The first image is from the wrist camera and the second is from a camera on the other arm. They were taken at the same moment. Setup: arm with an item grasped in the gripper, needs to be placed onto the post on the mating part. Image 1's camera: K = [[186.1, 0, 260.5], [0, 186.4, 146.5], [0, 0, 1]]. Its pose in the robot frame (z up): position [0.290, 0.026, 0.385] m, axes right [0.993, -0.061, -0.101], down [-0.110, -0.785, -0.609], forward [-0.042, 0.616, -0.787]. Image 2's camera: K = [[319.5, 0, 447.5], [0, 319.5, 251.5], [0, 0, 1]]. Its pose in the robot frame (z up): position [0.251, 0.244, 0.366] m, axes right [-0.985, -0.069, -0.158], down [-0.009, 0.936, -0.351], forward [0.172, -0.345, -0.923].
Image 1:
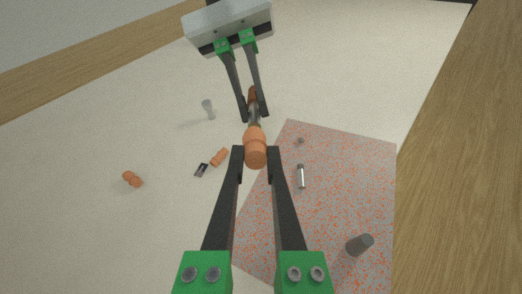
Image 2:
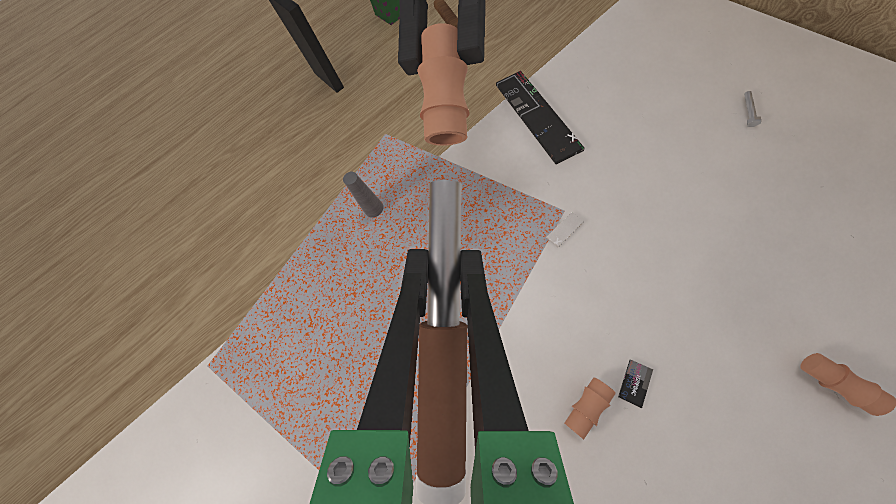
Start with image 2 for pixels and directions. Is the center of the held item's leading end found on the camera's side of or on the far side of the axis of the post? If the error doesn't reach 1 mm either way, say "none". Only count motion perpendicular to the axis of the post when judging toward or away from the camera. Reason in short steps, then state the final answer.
Image 2: leading end at (445, 139), post at (445, 184)
Image 1: leading end at (253, 135), post at (254, 127)
Let g be the gap along the axis, d the offset away from image 2's camera, and s the offset to the right in image 2
s ≈ -0.1 mm
In image 2 it looks 19.8 mm out along the axis: 0.97 g - 0.24 d = 19.8
In image 1 it looks 7.1 mm out along the axis: 0.46 g + 0.84 d + 0.28 s = 7.1
Solving: g = 19.8 mm, d = -2.4 mm
So: Camera's side
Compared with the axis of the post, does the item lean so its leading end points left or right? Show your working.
Leading end at (445, 139)
30 mm back along its center line: (442, 71)
If it were straight, that would be at (446, 73)
The difference has a component of 4.2 px left
At about 2.22 px/mm, that's 4.2 / 2.22 = 1.9 mm
Its rear end leans asin(1.9 / 30) = 4° that way, so its leading end points right
So: Right
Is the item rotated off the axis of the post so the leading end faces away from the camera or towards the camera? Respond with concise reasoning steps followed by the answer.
Leading end at (445, 139)
30 mm back along its center line: (442, 71)
If it were straight, that would be at (446, 73)
The difference has a component of 2.5 px towards the camera
At about 1.31 px/mm, that's 2.5 / 1.31 = 1.9 mm
Its rear end leans asin(1.9 / 30) = 4° that way, so its leading end points away from the camera
So: Away
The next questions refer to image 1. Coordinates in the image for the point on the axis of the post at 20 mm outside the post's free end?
(254, 137)
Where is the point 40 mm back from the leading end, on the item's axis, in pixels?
(255, 156)
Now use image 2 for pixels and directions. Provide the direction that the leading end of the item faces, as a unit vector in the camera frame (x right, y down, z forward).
[0.05, 1.00, 0.04]
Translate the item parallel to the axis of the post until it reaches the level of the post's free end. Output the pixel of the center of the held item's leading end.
(445, 182)
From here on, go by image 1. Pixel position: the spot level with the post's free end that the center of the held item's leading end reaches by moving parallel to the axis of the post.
(253, 125)
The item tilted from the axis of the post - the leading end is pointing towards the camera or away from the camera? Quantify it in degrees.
Away, 5°
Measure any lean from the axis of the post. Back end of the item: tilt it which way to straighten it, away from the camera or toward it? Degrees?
Away from the camera, 5°
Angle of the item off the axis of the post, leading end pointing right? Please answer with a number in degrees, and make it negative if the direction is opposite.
-2
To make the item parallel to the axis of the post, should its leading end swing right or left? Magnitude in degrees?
Right, 2°
